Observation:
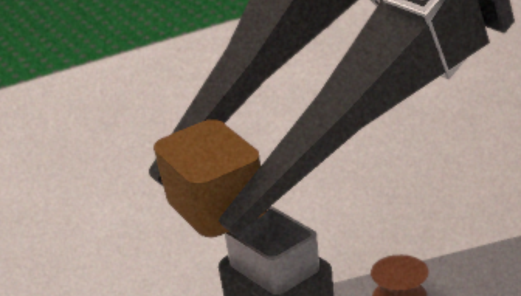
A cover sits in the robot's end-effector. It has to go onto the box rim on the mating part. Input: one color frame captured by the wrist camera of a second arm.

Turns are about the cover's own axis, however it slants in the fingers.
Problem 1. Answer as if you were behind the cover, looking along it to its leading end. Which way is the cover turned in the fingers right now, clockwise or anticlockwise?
clockwise
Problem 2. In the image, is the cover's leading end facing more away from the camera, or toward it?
away
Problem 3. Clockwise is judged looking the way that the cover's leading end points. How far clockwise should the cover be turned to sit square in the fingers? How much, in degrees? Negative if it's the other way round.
-8
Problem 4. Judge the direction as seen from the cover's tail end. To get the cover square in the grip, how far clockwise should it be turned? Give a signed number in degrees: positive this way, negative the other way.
-8
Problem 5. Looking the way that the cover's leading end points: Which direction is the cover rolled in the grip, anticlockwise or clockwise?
clockwise
